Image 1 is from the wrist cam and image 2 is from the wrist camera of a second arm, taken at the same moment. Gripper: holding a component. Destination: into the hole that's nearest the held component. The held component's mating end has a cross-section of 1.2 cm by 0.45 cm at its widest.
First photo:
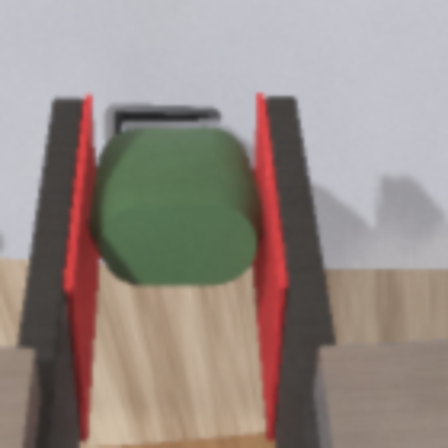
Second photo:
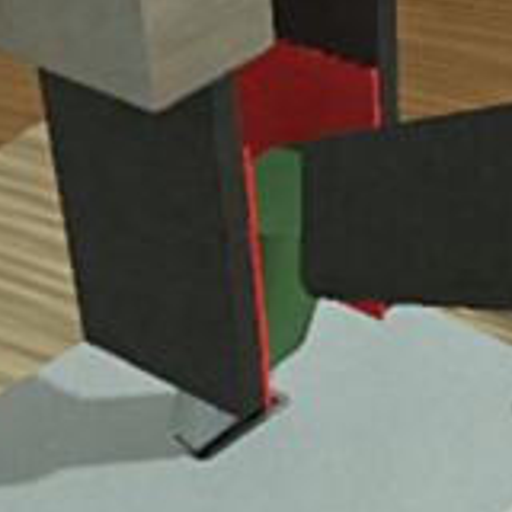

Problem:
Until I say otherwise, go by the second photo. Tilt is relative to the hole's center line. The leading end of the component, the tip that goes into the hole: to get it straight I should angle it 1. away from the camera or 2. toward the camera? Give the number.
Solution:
2

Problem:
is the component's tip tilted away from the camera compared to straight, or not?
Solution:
yes

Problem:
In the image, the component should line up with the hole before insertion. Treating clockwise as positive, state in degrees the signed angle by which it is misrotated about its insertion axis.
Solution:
-3°

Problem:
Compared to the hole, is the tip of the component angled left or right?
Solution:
Left.

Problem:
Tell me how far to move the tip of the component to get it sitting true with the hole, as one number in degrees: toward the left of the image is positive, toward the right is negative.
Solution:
-14°

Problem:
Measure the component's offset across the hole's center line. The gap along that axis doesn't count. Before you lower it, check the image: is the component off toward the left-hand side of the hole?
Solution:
Yes

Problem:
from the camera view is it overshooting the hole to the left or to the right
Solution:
to the left
